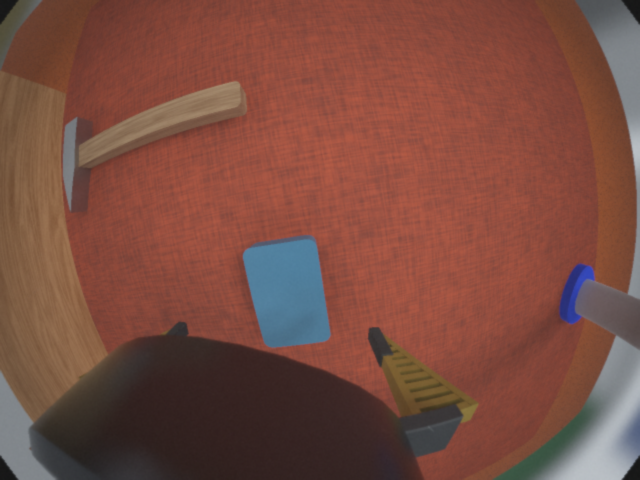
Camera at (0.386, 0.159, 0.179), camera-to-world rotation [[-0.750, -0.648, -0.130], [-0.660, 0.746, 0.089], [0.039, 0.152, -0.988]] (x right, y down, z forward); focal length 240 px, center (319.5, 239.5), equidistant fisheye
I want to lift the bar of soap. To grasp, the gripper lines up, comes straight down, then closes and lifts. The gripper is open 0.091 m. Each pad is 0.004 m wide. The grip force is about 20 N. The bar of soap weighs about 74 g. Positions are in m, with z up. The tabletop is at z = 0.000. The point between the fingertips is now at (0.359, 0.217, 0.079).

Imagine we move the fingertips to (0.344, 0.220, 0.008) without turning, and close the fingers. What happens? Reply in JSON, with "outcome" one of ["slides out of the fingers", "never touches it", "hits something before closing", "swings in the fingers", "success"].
{"outcome": "success"}

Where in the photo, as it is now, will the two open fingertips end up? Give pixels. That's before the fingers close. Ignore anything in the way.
(242, 299) and (358, 299)

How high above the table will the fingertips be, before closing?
0.008 m

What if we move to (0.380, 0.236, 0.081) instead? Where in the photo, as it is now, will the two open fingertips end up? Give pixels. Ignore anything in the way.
(145, 324) and (309, 338)

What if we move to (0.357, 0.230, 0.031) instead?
(211, 308) and (340, 311)

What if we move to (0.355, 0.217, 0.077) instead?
(196, 331) and (372, 335)
